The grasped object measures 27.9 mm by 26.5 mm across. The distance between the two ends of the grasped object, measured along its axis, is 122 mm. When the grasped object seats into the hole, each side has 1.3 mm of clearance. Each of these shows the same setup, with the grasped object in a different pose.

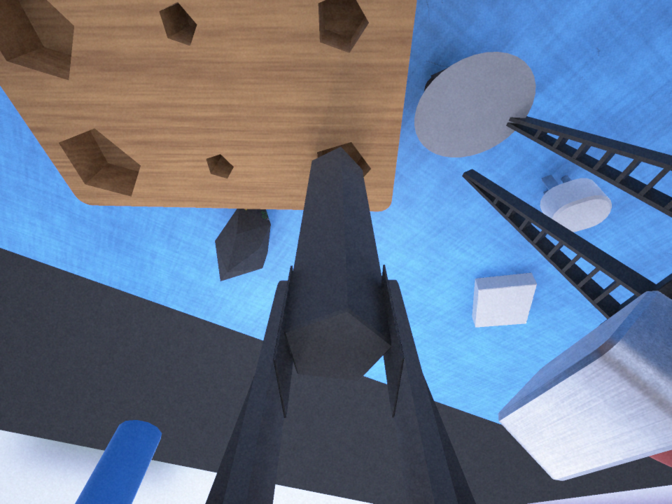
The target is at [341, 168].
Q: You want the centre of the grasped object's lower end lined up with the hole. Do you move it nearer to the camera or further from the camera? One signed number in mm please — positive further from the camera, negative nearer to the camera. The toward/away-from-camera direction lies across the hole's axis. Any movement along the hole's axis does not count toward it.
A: -1.4
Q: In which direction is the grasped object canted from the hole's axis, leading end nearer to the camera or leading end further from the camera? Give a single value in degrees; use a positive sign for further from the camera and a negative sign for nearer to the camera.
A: 10
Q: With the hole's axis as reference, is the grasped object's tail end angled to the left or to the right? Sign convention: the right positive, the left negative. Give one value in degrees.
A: 2

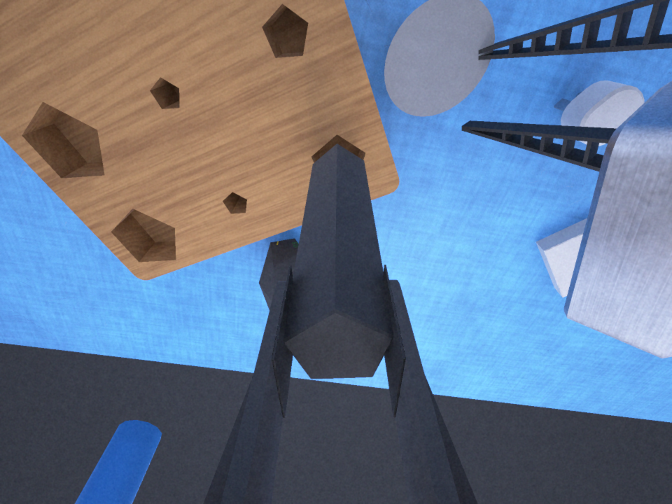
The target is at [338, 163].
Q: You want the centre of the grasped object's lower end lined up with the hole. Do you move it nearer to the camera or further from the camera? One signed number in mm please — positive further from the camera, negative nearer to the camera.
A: 0.3
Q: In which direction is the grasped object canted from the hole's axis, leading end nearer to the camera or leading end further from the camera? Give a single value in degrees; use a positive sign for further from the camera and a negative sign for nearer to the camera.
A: -1
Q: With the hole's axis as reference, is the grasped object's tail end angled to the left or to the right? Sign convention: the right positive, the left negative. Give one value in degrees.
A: 0

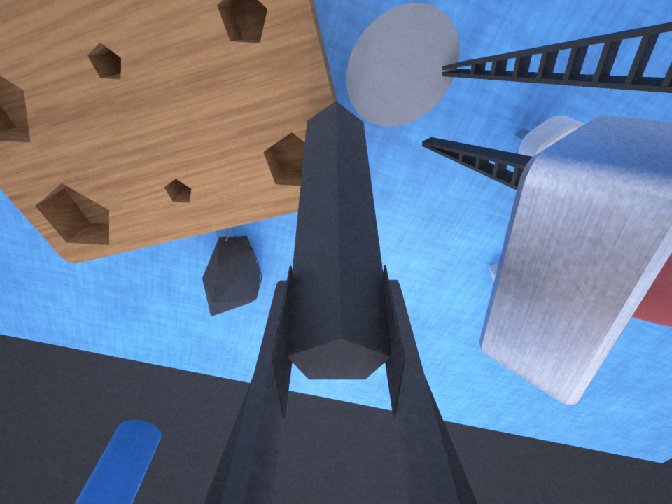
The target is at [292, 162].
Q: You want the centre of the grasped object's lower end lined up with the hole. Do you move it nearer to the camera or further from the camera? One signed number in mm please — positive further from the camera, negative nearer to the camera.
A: 23.7
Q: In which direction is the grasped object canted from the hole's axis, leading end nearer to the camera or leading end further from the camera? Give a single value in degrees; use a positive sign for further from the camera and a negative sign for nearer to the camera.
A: -14
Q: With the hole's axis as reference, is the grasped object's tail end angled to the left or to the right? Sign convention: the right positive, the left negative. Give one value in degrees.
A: 4

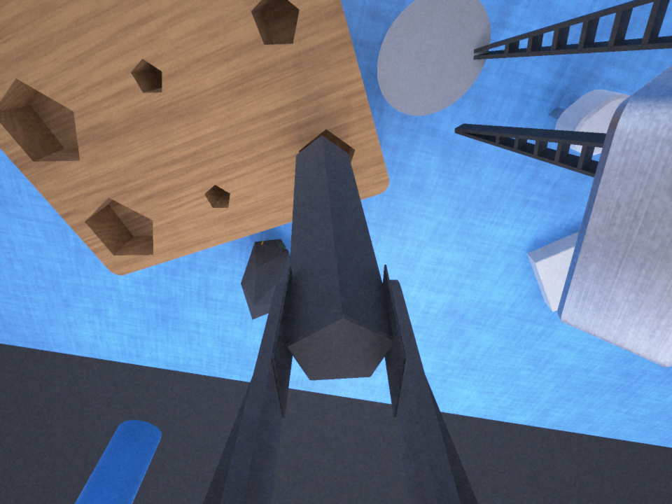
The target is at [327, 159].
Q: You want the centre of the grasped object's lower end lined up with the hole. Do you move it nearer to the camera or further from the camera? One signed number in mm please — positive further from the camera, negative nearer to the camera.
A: 0.0
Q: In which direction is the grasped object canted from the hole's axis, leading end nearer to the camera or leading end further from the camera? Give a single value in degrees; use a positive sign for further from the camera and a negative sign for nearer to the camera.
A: -4
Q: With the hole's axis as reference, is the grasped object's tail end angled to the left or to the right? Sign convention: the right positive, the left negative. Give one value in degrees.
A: 5
